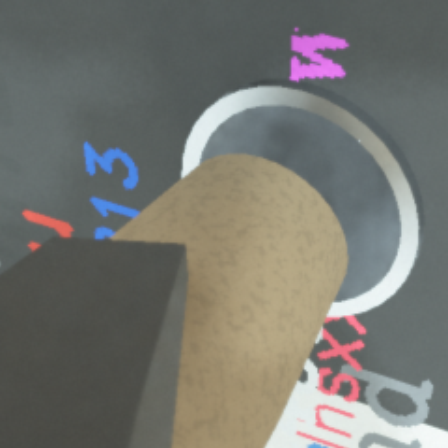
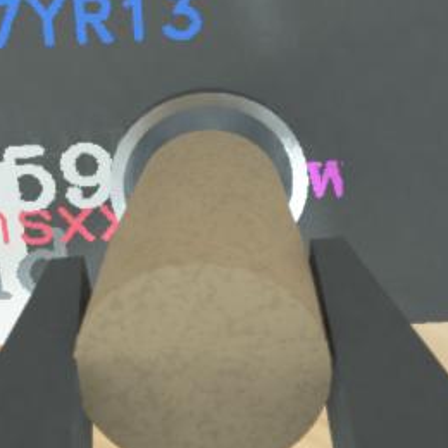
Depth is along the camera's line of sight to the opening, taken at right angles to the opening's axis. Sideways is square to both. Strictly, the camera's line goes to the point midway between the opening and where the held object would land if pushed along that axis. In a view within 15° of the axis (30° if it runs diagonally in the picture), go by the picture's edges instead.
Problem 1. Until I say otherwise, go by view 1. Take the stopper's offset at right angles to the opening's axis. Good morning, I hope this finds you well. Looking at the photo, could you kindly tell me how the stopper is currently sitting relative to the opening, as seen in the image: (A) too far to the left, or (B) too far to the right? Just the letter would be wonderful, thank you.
A
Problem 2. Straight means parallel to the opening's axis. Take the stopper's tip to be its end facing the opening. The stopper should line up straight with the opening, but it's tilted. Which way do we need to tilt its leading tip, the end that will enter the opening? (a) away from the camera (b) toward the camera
a
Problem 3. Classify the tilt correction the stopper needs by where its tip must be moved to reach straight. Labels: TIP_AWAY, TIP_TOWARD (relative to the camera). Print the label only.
TIP_AWAY
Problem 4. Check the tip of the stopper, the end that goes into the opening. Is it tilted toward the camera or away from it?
Toward the camera
